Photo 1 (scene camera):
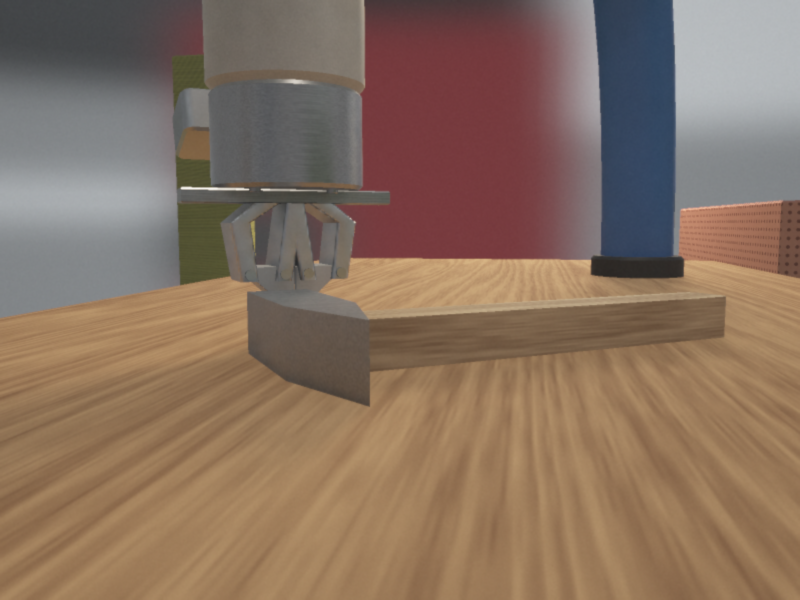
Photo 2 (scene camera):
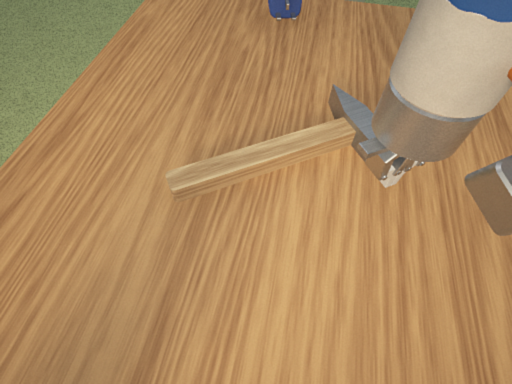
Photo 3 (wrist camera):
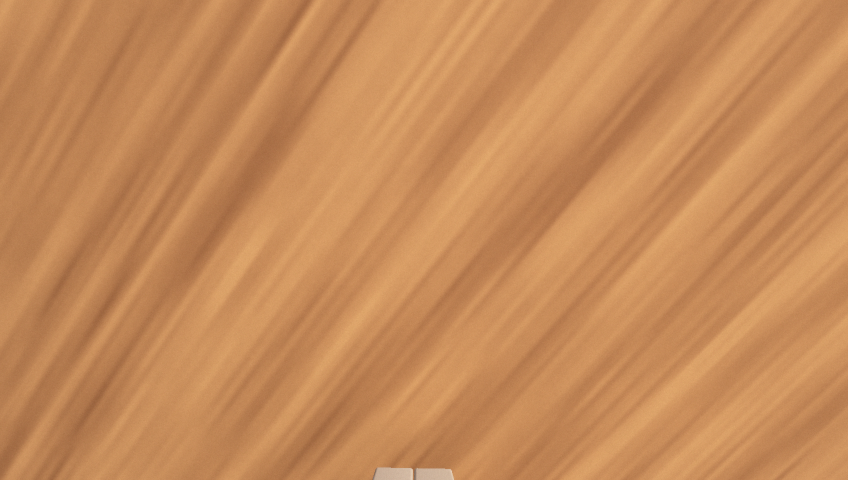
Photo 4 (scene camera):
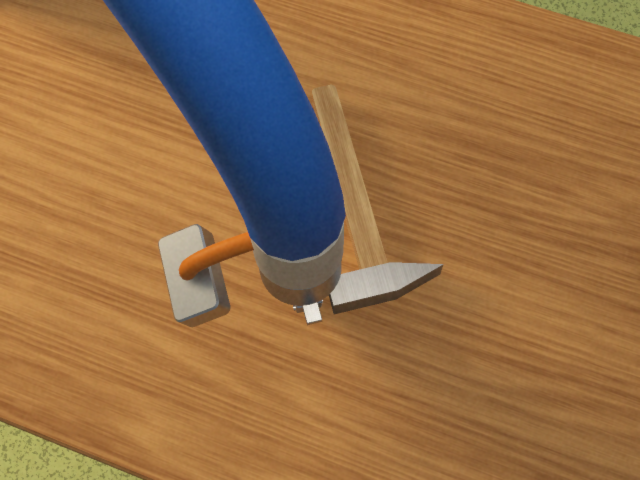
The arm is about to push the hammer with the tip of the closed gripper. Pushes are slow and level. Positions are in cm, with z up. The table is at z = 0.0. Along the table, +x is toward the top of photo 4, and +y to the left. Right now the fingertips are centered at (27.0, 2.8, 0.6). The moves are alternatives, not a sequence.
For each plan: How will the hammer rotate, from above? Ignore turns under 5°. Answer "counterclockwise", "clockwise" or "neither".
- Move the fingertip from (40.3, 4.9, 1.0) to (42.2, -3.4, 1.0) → clockwise
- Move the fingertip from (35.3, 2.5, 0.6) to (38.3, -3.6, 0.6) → clockwise
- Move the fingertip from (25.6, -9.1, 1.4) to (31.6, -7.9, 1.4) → counterclockwise
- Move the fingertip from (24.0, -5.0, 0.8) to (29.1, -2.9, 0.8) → neither
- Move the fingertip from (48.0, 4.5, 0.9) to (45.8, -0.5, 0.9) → clockwise
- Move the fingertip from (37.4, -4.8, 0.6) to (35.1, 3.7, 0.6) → counterclockwise
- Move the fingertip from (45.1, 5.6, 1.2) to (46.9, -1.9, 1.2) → clockwise
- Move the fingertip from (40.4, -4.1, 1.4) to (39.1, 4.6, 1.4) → counterclockwise
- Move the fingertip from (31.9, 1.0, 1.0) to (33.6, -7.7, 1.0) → clockwise
